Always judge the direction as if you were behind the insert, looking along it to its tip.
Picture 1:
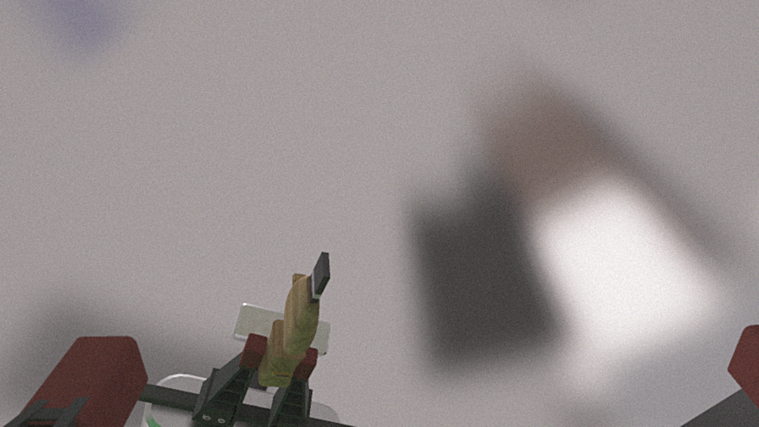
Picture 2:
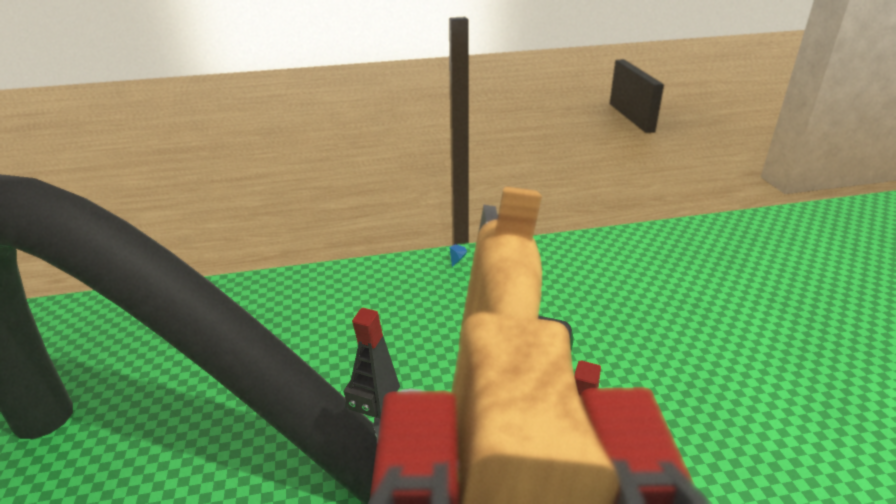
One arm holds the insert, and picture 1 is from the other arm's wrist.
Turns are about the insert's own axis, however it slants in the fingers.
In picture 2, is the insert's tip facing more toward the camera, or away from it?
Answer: Away
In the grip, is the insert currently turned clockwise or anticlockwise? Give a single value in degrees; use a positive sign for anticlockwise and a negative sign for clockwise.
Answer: -9
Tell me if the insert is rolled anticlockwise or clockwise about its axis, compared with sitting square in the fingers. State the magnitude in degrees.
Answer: Clockwise, 9°
